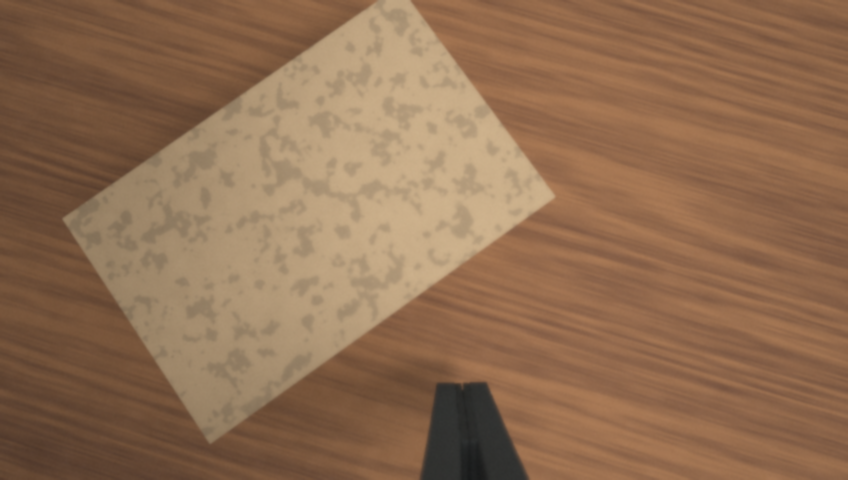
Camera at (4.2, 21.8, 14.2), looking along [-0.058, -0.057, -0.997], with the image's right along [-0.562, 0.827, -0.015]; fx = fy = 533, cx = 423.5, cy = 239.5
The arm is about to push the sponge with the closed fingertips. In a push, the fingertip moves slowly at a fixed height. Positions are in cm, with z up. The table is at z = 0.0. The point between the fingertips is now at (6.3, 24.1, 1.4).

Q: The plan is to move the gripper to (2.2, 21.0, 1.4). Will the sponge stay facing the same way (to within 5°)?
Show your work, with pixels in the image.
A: The push goes from (461, 412) to (449, 197).
In the image, it goes mostly up.
The center of mass is at (319, 215).
The push's line passes right of the center of mass.
Pushing up, right of the center of mass, turns it counterclockwise.
Answer: No
